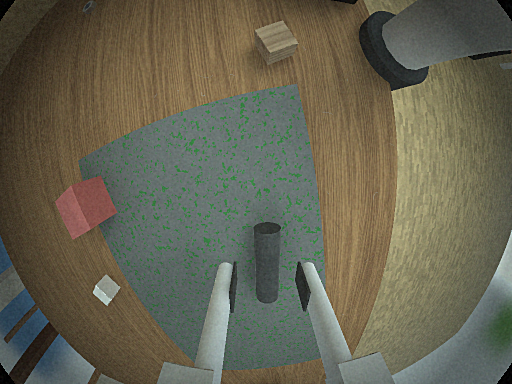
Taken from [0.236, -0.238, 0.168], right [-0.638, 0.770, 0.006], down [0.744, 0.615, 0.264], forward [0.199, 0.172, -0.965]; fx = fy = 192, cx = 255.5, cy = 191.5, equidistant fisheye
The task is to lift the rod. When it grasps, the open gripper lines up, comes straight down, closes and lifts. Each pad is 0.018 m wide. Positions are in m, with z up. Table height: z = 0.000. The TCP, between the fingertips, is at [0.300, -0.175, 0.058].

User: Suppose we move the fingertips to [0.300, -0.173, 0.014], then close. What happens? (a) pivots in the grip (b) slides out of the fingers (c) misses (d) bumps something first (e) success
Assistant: e

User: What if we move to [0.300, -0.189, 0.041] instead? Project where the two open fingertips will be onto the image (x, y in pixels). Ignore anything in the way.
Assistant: [223, 247] and [279, 248]

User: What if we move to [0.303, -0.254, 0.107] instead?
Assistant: [98, 241] and [172, 253]

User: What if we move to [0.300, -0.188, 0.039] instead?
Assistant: [225, 247] and [280, 248]

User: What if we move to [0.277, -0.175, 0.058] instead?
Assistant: [257, 251] and [318, 250]
